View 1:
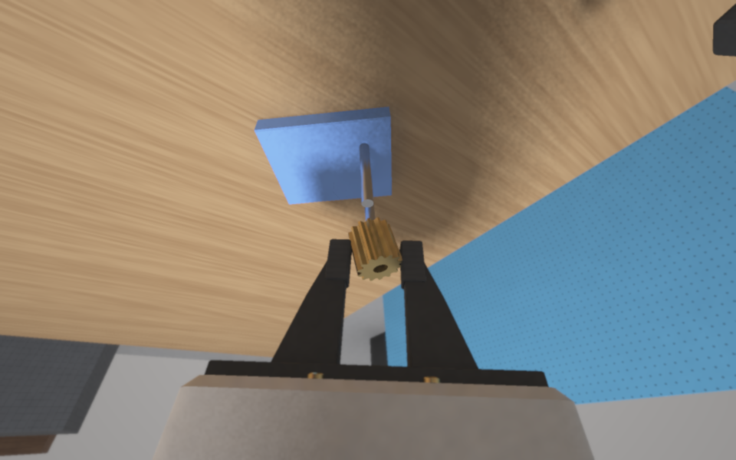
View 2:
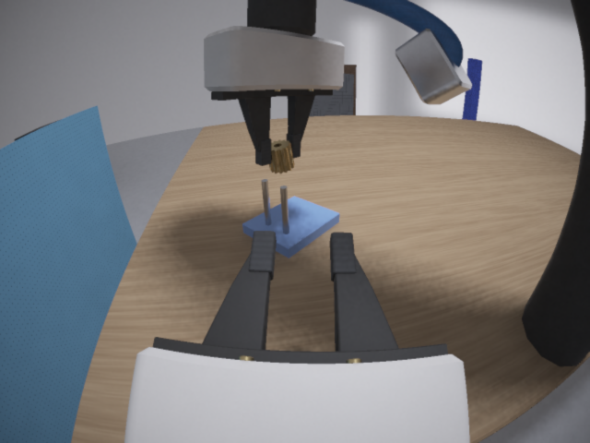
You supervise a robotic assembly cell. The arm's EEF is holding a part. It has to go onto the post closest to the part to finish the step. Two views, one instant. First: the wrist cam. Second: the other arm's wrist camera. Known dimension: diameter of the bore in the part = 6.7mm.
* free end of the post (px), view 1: (367, 203)
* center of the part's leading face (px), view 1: (369, 231)
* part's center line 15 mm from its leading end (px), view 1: (377, 257)
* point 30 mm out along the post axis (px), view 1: (370, 252)
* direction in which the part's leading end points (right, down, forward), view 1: [-0.24, -0.77, 0.59]
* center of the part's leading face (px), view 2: (282, 167)
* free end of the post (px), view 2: (283, 187)
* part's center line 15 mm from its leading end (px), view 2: (279, 151)
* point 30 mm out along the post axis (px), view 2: (281, 154)
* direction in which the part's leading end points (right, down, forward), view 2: [0.16, 0.75, 0.64]
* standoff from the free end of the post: 18.3 mm
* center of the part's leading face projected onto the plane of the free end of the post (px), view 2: (283, 187)
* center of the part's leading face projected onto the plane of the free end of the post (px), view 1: (367, 203)

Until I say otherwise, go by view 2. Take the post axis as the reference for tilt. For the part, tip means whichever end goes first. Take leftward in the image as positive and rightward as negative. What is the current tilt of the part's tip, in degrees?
-8°

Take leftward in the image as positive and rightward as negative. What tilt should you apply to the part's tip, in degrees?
8°

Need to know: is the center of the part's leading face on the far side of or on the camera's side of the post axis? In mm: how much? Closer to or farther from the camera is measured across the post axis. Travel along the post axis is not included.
0.1 mm to the far side

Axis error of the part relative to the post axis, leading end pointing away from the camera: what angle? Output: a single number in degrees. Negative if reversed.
+8

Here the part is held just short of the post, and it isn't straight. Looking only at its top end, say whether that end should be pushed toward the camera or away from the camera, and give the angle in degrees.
Away from the camera, 8°
